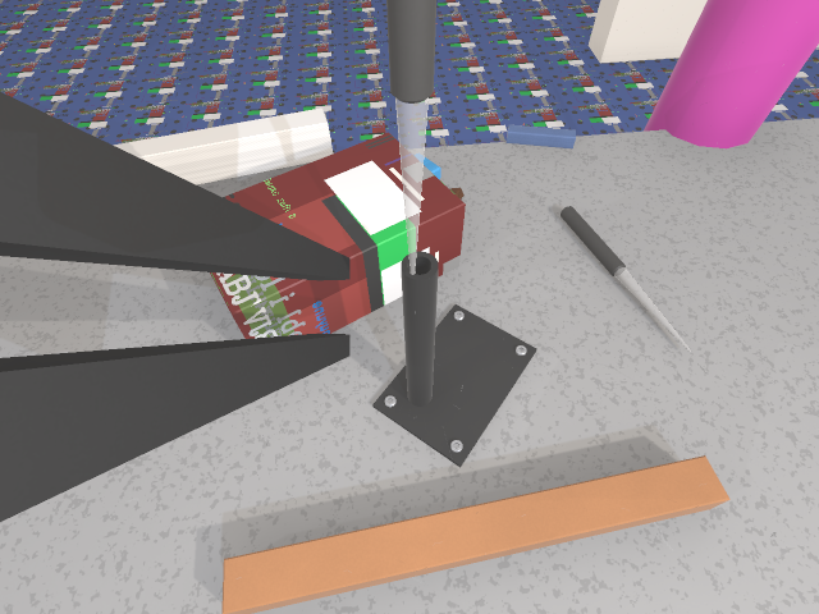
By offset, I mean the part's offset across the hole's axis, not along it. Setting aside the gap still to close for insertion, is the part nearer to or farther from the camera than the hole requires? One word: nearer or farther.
nearer

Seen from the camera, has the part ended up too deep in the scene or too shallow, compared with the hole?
Too shallow

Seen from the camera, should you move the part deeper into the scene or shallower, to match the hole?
Deeper

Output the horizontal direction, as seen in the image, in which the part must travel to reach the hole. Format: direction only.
right

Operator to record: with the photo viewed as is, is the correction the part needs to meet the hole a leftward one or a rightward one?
Rightward

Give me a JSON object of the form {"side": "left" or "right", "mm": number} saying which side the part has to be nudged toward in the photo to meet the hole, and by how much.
{"side": "right", "mm": 2.0}
